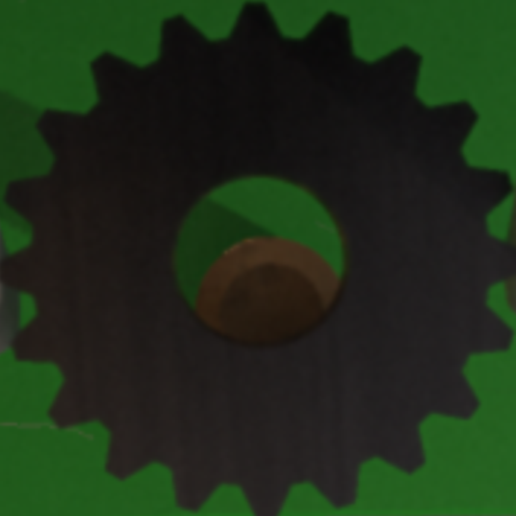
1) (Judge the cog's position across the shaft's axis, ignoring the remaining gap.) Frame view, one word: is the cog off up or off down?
up

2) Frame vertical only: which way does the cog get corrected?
Toward the bottom

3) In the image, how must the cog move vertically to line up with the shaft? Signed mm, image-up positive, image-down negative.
-4.3 mm

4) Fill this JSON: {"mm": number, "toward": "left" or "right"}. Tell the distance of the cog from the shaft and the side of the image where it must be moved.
{"mm": 1.0, "toward": "right"}
